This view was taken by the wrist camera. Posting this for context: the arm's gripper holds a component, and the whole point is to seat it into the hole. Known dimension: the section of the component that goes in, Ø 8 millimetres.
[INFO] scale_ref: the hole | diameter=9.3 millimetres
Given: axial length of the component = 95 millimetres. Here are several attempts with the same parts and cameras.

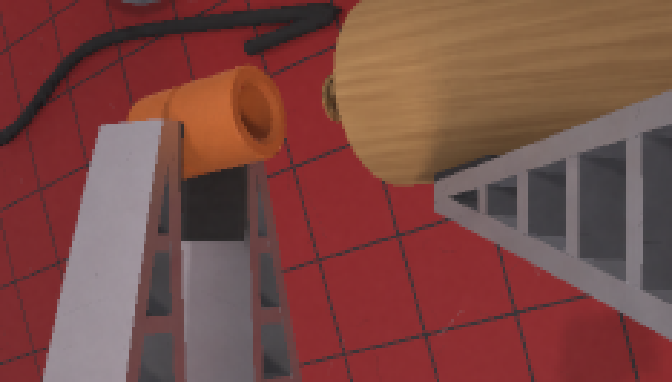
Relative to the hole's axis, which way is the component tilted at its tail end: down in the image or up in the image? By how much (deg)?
5° down

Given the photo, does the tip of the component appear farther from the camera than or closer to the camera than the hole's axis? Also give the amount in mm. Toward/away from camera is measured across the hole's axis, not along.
2.9 mm farther

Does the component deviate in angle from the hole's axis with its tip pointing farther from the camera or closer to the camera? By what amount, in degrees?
9° farther

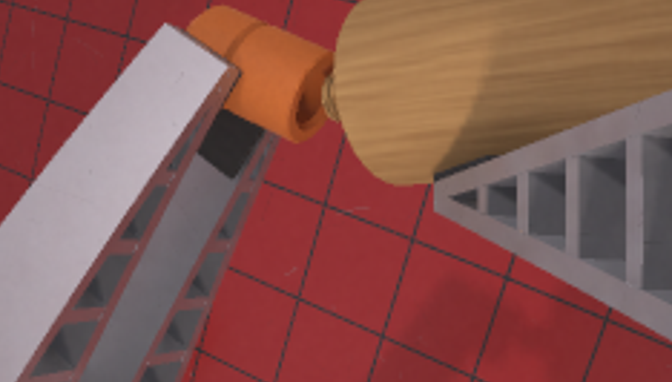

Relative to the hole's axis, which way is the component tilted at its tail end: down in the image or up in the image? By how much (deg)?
26° up

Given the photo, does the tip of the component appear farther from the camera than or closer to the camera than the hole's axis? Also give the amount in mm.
0.9 mm farther

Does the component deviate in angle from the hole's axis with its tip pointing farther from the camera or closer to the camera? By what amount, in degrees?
19° farther

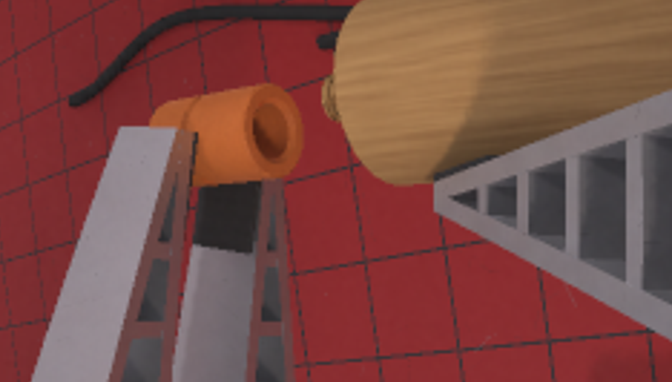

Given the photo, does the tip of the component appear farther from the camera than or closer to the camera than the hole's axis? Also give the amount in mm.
2.1 mm farther

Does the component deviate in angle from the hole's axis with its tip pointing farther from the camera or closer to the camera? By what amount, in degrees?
2° farther

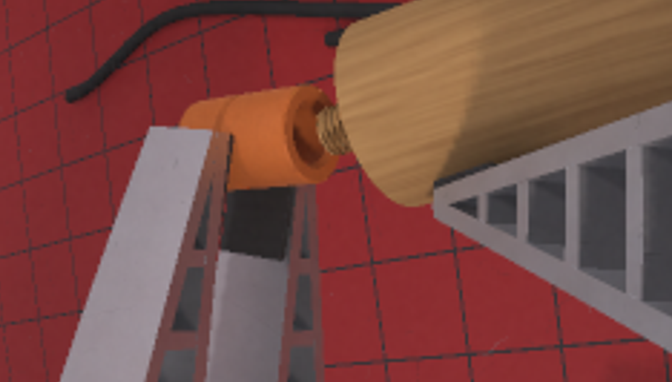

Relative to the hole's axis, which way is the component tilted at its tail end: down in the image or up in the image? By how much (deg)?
10° up

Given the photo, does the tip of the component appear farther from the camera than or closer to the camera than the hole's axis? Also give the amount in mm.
0.5 mm farther

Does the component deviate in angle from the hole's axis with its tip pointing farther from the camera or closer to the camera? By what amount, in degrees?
2° closer

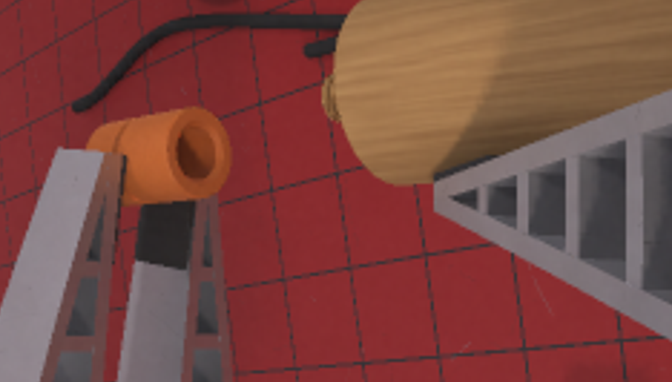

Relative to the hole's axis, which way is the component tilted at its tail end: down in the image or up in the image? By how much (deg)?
0°

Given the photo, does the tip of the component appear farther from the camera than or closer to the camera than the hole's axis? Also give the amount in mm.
7.2 mm farther

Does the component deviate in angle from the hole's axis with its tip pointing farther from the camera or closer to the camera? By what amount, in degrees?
0°

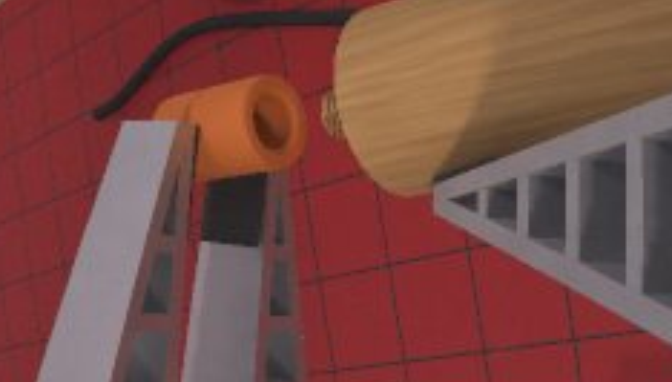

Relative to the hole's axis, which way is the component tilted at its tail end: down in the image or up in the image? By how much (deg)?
3° up

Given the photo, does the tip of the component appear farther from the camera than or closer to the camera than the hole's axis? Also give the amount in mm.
2.0 mm farther

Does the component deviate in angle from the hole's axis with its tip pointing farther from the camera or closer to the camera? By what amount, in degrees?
1° closer

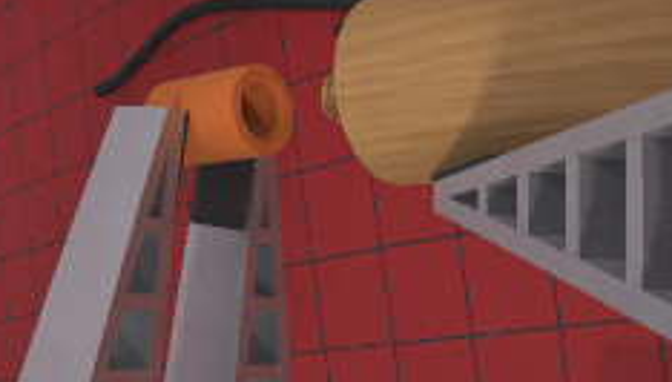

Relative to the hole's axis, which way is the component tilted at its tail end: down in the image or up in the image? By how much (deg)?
0°

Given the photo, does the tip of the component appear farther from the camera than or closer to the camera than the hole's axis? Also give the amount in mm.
0.0 mm

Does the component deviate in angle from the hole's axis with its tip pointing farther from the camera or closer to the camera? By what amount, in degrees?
0°

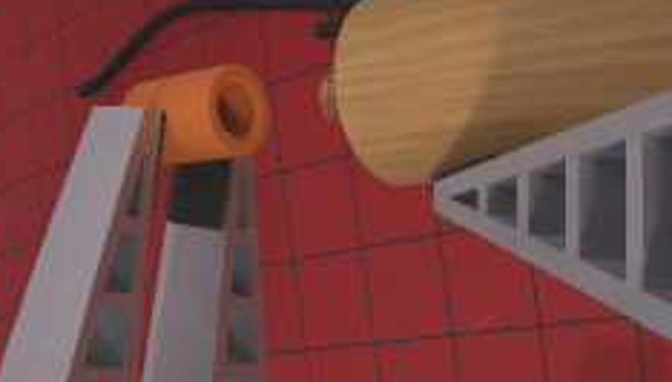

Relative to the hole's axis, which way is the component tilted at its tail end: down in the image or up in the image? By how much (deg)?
0°

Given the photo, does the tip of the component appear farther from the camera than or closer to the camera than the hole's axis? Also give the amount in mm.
1.4 mm farther

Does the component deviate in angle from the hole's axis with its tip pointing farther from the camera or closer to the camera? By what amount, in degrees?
0°
